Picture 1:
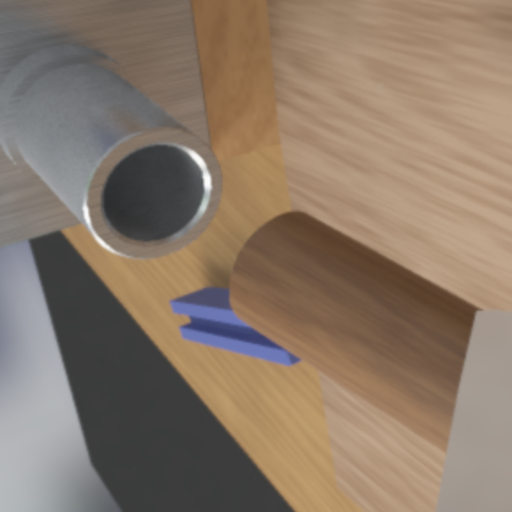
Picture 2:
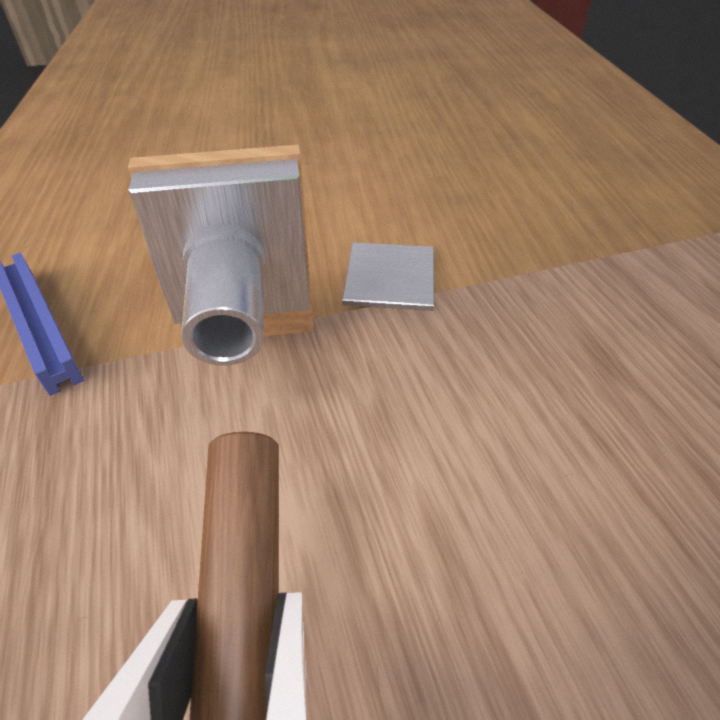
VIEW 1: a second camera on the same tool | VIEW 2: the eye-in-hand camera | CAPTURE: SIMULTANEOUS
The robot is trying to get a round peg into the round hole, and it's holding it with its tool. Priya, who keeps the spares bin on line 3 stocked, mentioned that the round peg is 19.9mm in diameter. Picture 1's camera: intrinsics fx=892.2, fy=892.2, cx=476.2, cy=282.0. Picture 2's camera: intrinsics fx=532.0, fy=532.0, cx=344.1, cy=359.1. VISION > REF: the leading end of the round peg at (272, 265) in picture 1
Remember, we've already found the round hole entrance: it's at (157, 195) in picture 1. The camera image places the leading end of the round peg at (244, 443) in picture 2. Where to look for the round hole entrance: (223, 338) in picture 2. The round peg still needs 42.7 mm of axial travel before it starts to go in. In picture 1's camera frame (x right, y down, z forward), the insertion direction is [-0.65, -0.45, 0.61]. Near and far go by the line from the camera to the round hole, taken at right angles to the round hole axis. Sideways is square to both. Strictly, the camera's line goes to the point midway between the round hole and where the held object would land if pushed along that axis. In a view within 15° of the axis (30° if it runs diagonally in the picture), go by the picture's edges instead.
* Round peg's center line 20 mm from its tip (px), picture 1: (366, 321)
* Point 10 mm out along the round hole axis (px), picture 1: (180, 217)
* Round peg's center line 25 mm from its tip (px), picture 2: (241, 532)
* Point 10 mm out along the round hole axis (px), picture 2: (222, 360)
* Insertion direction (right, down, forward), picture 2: [-0.14, -0.72, 0.67]
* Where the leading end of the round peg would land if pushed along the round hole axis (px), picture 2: (242, 339)
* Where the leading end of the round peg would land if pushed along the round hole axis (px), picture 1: (157, 165)
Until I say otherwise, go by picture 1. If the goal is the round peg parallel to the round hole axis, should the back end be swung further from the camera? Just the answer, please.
No
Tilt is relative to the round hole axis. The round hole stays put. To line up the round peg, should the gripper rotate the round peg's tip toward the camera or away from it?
Rotate the tip 11° away from the camera.
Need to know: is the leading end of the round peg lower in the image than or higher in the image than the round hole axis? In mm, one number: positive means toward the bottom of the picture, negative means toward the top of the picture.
-4.3
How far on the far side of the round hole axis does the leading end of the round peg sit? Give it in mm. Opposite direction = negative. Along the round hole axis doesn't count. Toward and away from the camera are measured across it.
-4.6
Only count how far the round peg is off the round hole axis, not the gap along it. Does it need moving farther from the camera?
Yes.
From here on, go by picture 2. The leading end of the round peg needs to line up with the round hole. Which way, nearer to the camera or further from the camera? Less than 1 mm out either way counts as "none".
none
